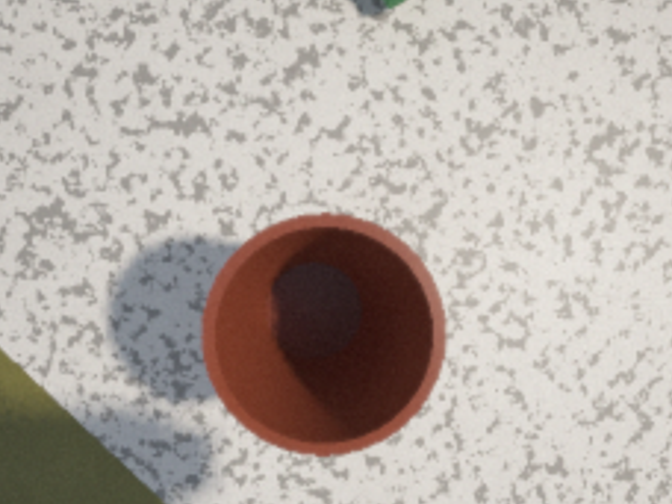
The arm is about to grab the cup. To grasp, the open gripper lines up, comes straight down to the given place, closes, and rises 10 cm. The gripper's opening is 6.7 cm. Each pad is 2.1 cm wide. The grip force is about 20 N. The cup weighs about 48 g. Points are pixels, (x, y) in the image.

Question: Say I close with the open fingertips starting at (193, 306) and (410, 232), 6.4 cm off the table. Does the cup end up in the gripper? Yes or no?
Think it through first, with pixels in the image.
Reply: Way in: clear.
The fingers overlap it by 2.0 cm from their tips.
Width at the pads: 6.1 cm
Once gripped, the pads press on it about 10° from head-on.
Weight: about 48 g
Center of mass: (317, 320), 2.0 cm horizontally from the middle of where it's gripped
The pads can hold that.
Answer: Yes
